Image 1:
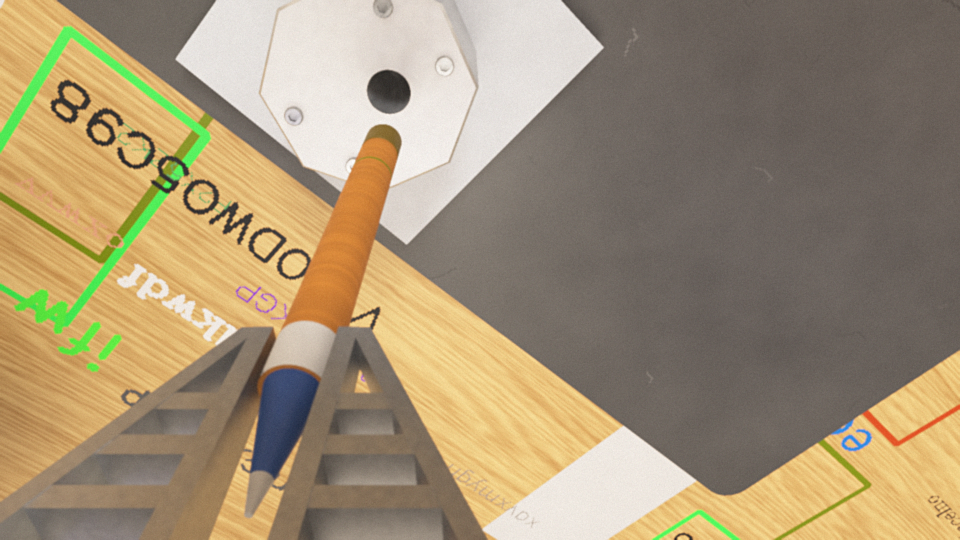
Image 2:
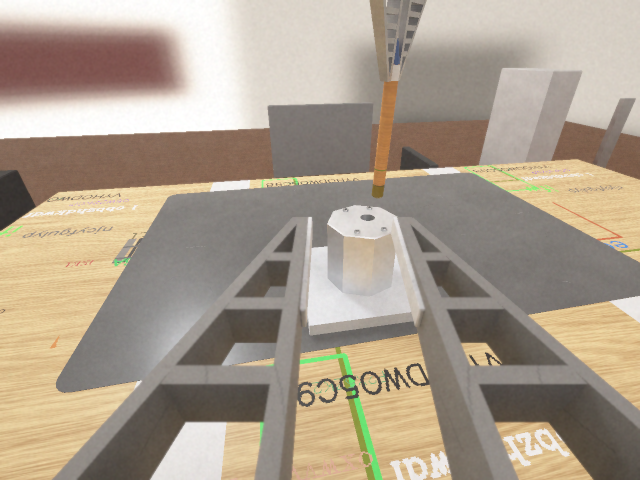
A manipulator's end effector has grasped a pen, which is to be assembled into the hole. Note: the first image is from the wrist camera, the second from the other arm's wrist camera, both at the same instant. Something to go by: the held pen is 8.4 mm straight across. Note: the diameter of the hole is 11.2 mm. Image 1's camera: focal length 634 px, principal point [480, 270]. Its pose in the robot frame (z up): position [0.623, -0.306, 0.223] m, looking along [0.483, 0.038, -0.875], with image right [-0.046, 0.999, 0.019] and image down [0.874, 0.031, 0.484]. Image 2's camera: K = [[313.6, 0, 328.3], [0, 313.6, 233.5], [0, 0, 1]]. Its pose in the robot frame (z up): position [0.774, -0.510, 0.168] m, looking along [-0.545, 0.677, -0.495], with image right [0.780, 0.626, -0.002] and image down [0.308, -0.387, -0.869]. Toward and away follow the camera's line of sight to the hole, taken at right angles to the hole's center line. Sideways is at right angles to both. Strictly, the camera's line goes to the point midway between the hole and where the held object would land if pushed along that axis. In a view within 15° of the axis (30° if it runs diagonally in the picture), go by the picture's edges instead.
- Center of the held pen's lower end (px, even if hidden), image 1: [384, 139]
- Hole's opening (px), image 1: [388, 92]
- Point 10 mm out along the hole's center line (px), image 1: [384, 102]
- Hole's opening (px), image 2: [367, 217]
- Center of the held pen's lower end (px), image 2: [377, 196]
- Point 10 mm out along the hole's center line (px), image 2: [368, 205]
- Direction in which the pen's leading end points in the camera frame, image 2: [-0.03, 0.85, 0.53]
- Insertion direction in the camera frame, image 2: [0.00, 0.87, 0.49]
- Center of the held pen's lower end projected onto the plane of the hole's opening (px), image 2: [375, 219]
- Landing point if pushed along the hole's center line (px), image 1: [392, 117]
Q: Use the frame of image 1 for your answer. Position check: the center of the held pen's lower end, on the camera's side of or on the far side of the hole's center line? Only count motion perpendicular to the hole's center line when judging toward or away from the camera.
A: Far side
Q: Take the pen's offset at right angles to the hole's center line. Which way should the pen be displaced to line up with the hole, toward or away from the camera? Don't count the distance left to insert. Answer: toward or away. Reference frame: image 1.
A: toward
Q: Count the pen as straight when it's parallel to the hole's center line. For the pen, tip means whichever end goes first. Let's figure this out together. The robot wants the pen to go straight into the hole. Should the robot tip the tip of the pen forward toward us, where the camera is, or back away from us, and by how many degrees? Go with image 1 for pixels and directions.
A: Back away from us, 3 degrees.
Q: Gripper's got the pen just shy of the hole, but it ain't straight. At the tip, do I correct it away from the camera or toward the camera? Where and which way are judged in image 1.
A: Away
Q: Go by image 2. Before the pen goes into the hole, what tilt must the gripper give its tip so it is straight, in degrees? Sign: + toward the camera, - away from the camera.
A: +2°
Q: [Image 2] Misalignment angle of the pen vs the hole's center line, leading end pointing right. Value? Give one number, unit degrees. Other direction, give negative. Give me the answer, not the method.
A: -2
